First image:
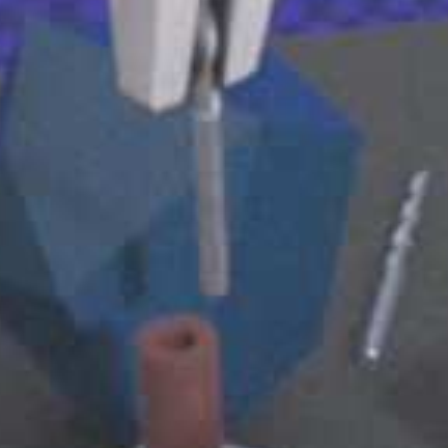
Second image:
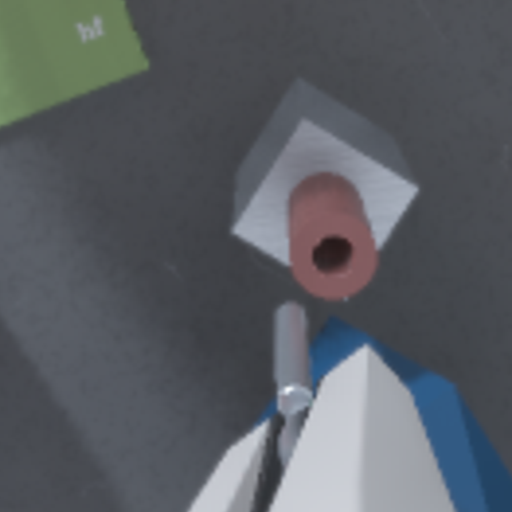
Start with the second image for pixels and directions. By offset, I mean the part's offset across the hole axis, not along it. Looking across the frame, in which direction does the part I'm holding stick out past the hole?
To the left.

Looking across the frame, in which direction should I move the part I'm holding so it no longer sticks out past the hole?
To the right.

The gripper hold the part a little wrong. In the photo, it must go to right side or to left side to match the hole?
Right side

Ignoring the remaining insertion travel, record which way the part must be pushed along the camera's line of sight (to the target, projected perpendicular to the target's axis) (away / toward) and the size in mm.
Toward, 5.1 mm
